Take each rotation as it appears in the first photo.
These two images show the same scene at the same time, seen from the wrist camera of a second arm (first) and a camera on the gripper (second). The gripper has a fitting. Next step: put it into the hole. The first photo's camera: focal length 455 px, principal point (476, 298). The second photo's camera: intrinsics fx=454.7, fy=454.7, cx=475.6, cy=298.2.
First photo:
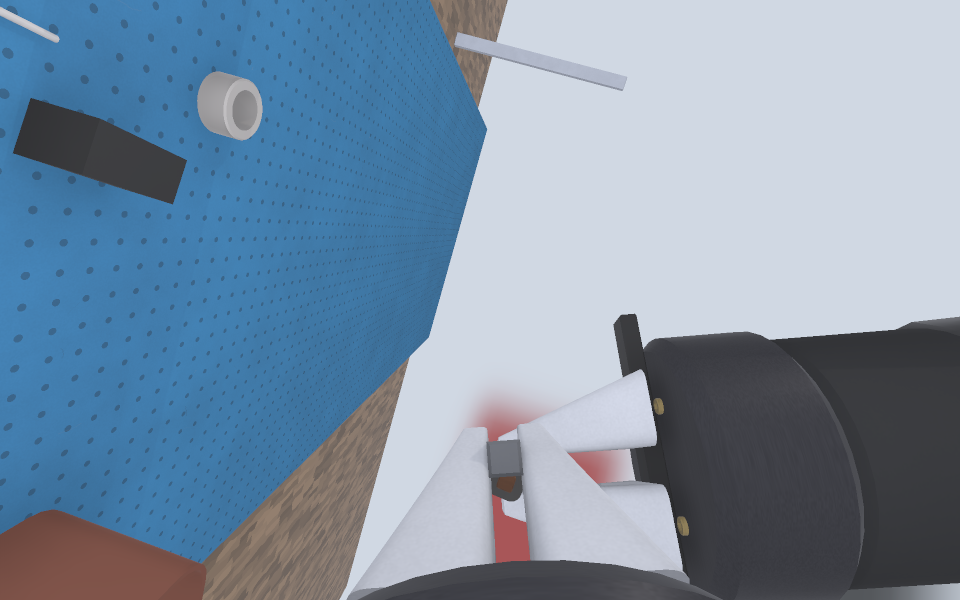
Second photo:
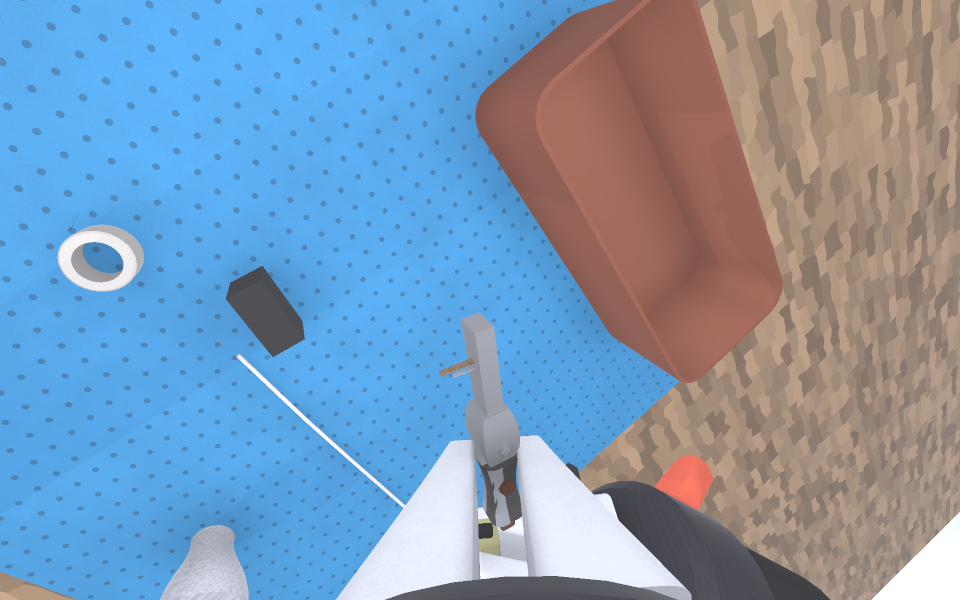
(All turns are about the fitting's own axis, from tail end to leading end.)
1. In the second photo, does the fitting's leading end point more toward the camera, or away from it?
away
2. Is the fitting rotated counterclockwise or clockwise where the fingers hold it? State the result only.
clockwise
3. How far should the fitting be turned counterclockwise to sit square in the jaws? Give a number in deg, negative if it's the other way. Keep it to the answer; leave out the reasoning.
25
